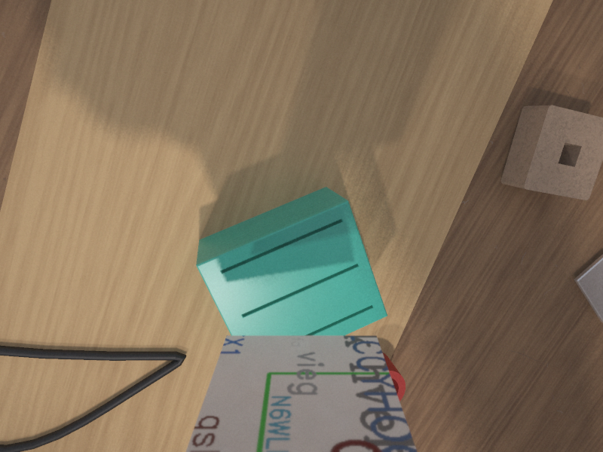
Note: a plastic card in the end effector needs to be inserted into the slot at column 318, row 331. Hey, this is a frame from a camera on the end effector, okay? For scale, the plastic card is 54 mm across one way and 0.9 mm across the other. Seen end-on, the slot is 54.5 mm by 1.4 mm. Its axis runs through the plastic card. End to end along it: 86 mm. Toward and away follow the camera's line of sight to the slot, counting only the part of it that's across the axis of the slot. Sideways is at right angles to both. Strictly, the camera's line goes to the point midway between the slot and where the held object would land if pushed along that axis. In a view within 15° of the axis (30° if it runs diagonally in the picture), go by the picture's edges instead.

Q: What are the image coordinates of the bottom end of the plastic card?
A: [301, 336]
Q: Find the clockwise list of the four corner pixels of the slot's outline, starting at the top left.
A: [263, 354], [370, 306], [371, 308], [264, 357]
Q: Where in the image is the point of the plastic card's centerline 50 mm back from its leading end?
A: [301, 441]
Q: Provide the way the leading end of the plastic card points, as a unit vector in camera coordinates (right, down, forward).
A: [0.00, -0.25, 0.97]
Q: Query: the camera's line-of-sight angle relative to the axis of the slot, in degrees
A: 33°
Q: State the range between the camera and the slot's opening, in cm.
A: 18.8 cm
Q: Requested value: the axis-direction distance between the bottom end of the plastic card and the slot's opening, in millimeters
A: 30 mm
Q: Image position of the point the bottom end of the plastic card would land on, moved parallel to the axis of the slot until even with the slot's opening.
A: [287, 300]
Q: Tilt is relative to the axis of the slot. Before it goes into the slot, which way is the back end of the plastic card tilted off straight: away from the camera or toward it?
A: The back end is tilted 5° toward the camera.
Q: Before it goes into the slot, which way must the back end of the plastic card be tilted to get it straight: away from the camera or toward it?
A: The back end must be tilted 5° away from the camera.
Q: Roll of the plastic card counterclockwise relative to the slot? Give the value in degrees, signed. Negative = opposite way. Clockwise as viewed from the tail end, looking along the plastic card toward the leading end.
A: -21
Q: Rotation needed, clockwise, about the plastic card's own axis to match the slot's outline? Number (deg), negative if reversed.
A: -21
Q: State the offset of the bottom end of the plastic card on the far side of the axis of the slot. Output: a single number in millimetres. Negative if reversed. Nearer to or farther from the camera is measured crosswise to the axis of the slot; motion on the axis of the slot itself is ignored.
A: -20
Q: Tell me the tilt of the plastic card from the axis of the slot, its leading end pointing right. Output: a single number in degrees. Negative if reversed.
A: +11
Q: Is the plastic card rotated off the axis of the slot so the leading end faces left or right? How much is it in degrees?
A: right, 11°
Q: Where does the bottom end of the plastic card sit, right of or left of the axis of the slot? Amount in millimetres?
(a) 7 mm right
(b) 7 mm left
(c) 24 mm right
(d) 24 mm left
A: b
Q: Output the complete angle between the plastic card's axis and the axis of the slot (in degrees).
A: 12°
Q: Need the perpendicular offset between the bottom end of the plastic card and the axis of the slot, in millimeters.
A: 21 mm
